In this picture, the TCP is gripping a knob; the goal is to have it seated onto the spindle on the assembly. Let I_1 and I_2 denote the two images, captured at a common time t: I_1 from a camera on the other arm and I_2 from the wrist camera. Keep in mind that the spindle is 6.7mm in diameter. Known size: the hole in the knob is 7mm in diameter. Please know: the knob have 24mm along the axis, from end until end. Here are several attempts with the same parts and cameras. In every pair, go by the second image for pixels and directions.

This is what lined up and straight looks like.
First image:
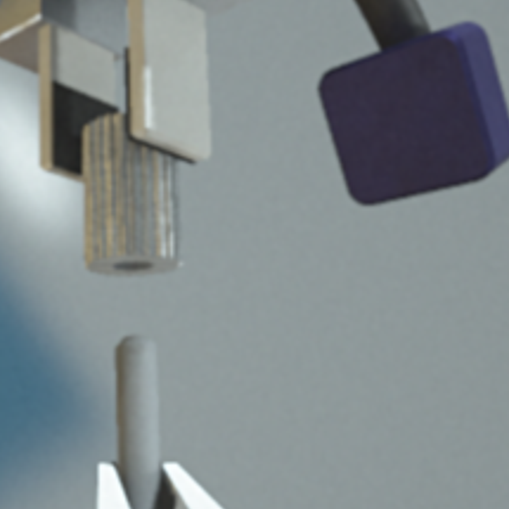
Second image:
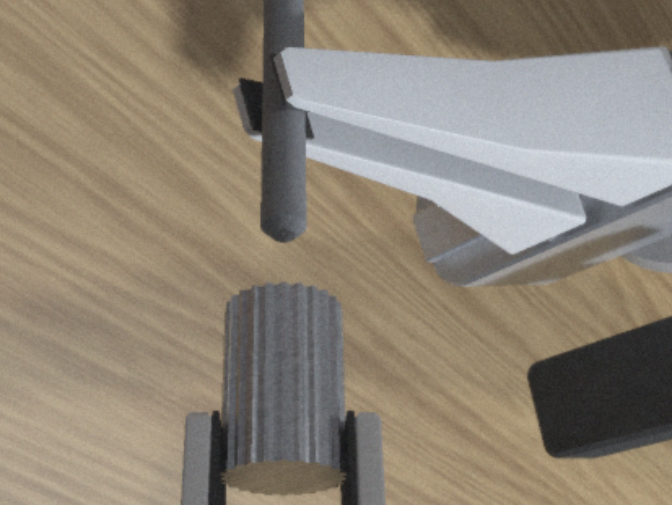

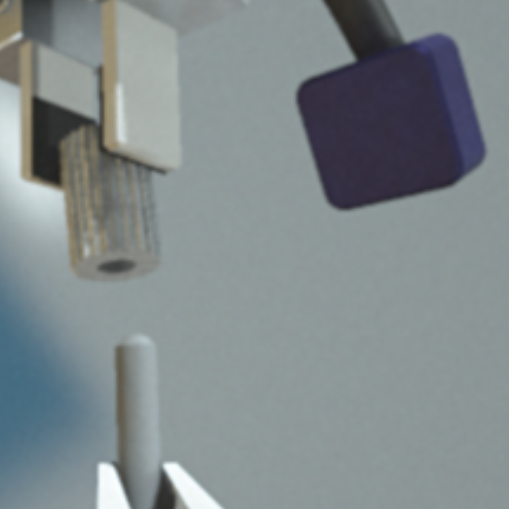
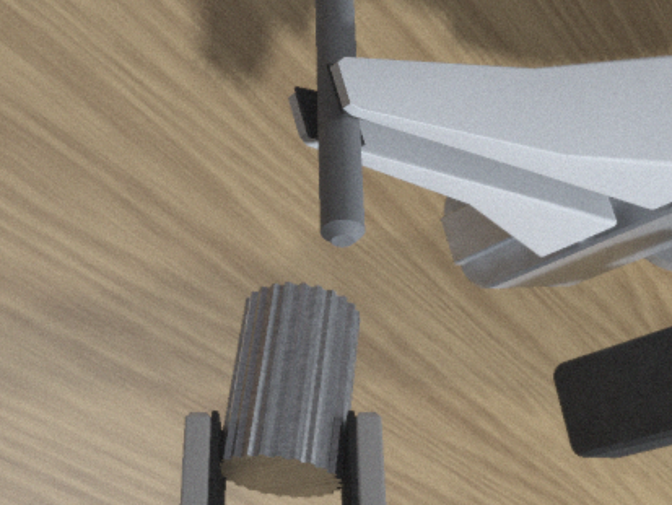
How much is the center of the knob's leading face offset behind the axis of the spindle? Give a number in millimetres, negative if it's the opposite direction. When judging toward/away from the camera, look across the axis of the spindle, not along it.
-3.2

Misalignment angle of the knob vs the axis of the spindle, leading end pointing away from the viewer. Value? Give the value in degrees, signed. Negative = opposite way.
2

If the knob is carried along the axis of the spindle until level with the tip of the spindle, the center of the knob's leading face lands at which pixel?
(301, 230)

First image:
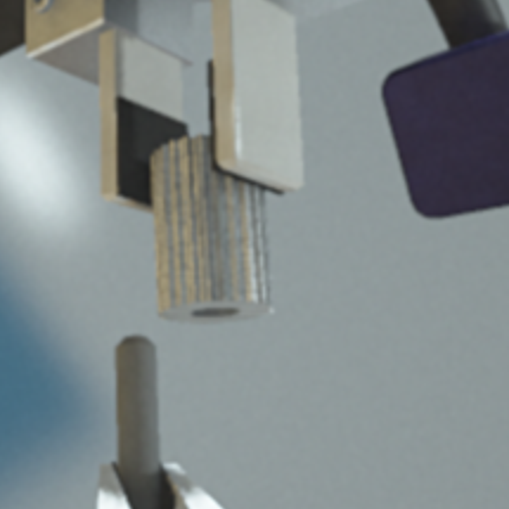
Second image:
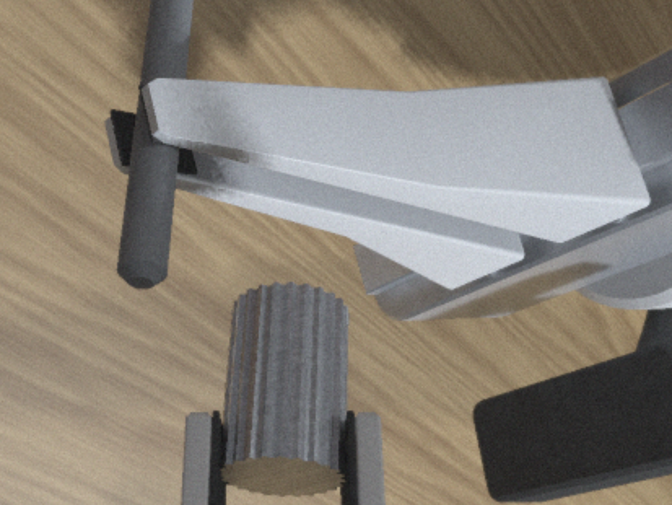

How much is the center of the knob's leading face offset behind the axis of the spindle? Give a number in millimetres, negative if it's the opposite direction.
4.1

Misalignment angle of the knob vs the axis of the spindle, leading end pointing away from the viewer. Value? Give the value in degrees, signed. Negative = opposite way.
1

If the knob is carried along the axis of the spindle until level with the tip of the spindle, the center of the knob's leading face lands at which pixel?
(290, 307)
